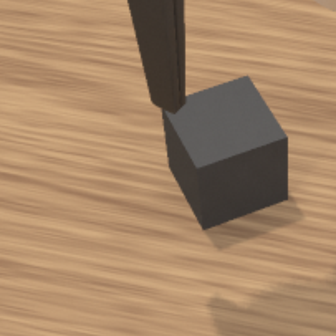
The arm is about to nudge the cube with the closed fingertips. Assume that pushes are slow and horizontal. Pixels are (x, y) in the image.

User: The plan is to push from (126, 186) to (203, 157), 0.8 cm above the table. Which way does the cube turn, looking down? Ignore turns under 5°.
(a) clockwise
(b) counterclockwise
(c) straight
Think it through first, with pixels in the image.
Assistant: In the image, it goes mostly right.
The center of mass is at (225, 152). Projected to the push's height, it's at (226, 169).
The push's line passes above the center of mass.
Pushing right, above the center of mass, turns it clockwise.
Answer: a
